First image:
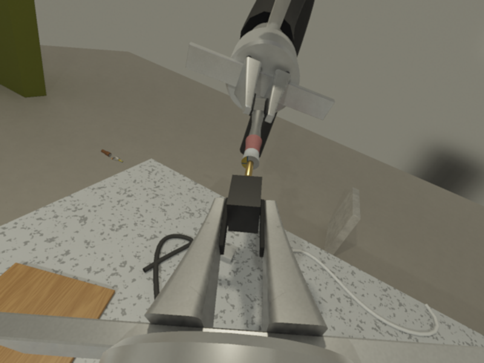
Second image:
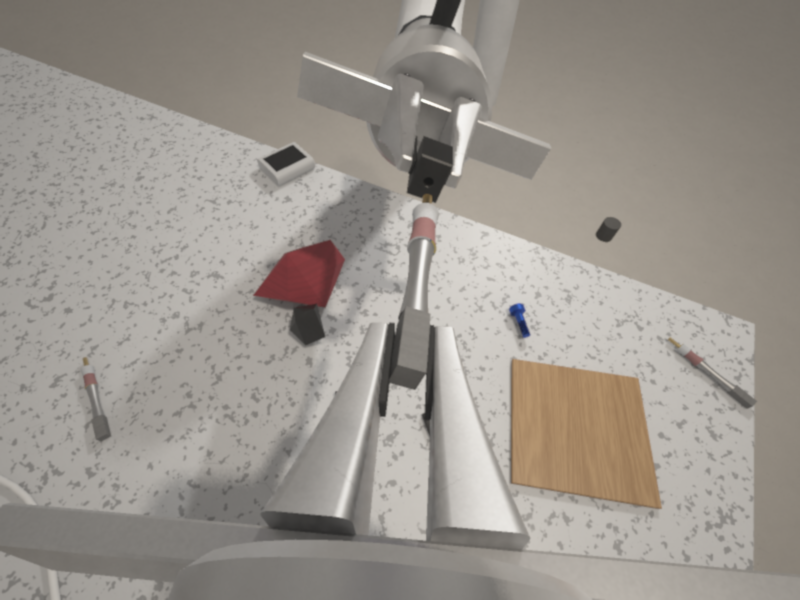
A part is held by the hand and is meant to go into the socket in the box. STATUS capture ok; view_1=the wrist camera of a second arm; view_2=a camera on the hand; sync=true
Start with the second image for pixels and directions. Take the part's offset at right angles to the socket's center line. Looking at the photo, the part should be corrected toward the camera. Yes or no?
Yes
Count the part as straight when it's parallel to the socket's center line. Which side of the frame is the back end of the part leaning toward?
Left
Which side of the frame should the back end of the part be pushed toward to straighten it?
Right
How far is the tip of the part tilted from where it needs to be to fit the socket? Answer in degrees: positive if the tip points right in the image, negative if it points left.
+2°
